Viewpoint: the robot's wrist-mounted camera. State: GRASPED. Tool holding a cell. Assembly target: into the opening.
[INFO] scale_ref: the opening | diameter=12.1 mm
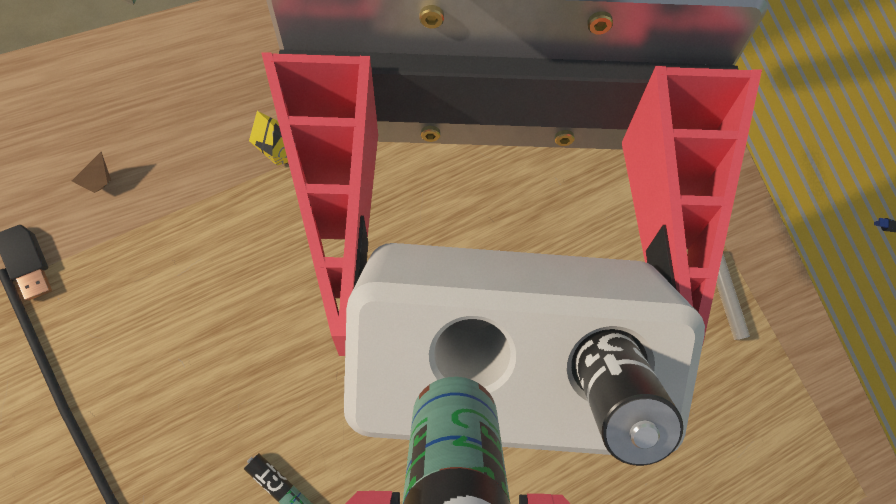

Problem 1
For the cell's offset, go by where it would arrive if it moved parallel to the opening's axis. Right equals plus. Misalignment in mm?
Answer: -2.5 mm

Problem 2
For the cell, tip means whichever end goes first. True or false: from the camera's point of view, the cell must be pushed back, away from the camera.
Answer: True

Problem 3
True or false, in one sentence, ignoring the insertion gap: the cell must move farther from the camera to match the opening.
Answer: True, it must move farther from the camera.

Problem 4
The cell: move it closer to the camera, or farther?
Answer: Farther
